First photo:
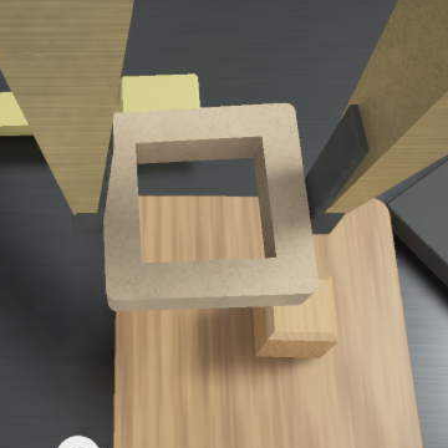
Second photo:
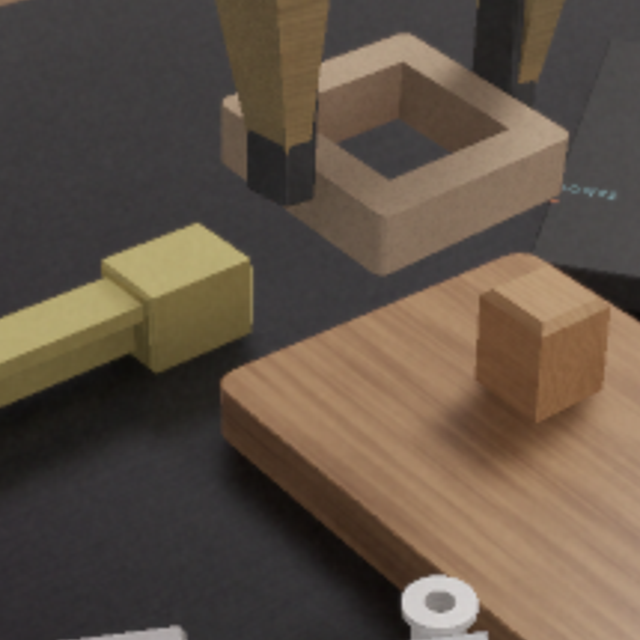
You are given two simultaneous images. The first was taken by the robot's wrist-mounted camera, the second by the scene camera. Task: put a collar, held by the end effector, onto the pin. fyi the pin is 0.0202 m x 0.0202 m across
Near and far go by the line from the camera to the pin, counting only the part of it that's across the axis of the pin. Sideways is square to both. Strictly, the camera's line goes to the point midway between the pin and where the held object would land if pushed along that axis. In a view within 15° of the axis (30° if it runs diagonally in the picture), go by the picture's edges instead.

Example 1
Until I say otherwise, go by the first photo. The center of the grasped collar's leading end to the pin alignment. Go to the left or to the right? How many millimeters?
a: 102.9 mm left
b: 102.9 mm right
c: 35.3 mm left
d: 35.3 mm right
d
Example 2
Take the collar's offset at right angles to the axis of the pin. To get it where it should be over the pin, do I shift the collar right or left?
right
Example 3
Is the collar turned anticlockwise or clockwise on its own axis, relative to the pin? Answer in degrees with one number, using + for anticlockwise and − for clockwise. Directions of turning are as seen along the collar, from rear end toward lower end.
3.2
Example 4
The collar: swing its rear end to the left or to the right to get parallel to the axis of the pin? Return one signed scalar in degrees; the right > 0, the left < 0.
-1.8
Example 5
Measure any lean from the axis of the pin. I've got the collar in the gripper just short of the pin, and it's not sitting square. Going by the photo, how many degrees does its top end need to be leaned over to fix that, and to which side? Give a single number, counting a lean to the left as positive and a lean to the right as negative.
1.8°
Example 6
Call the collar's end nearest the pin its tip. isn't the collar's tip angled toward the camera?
no
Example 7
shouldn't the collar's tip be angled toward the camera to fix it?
yes
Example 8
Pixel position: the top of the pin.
(301, 305)
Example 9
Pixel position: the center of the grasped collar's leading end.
(198, 216)
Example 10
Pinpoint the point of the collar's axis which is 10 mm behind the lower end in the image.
(201, 203)
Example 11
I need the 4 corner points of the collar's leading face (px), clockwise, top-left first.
(101, 136), (283, 125), (307, 305), (108, 311)
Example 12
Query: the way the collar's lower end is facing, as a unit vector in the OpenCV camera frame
[0.11, 0.33, 0.94]
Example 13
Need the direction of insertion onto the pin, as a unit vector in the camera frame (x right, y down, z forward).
[0.10, 0.40, 0.91]
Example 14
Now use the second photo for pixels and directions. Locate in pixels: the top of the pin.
(545, 293)
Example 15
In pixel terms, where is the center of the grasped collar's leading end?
(391, 176)
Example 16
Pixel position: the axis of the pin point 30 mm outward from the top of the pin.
(555, 172)
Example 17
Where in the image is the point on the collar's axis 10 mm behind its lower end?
(394, 134)
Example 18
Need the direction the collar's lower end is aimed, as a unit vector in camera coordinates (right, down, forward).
[-0.10, 0.82, 0.57]
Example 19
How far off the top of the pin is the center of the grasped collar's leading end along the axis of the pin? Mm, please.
33.3 mm
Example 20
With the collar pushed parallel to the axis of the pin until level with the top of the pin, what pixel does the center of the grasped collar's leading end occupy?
(387, 313)
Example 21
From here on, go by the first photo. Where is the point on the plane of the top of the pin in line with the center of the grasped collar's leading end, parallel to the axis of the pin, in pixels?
(189, 258)
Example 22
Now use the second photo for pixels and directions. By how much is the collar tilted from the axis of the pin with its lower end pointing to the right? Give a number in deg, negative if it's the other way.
-2.9
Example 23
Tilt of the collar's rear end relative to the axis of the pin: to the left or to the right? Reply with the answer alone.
right
